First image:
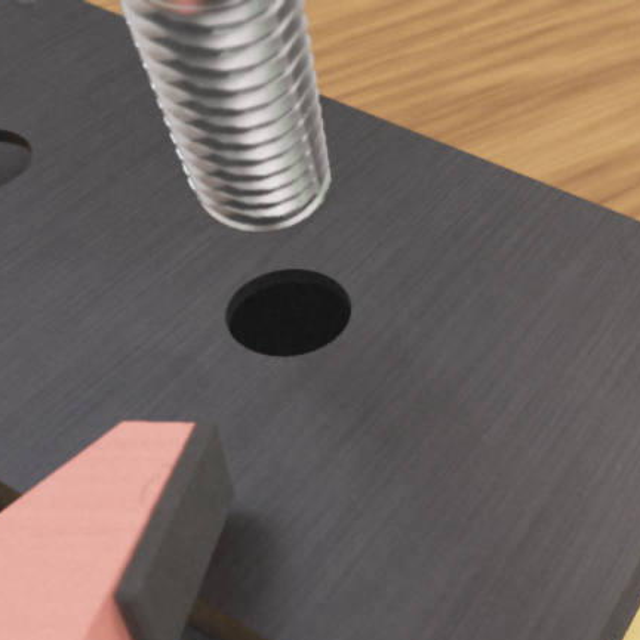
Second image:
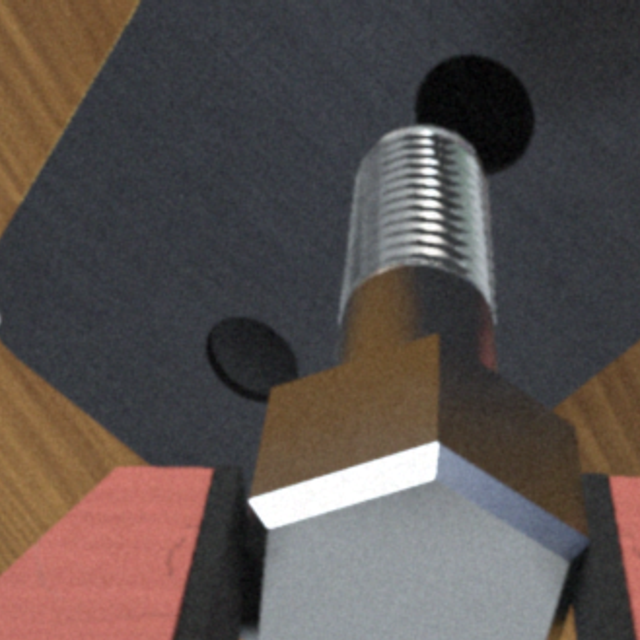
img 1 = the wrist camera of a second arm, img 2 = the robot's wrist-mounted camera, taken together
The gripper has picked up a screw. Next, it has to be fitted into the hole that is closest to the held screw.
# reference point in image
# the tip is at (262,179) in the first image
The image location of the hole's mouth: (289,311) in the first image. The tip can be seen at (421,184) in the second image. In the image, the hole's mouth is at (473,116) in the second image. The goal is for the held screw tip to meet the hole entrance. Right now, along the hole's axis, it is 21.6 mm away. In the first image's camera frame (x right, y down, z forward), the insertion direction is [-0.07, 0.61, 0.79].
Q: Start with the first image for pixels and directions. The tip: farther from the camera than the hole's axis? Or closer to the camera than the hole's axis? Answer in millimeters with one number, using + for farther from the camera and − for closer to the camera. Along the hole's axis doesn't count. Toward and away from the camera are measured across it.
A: 0
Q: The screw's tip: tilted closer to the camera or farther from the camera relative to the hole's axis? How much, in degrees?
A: farther, 17°
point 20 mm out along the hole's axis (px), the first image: (264,191)
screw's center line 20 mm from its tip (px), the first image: (228,54)
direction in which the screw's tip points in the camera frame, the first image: [-0.12, 0.34, 0.93]
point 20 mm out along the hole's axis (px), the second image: (427,179)
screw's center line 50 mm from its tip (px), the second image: (414,433)
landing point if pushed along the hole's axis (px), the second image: (472,116)
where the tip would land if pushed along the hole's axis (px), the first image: (289,309)
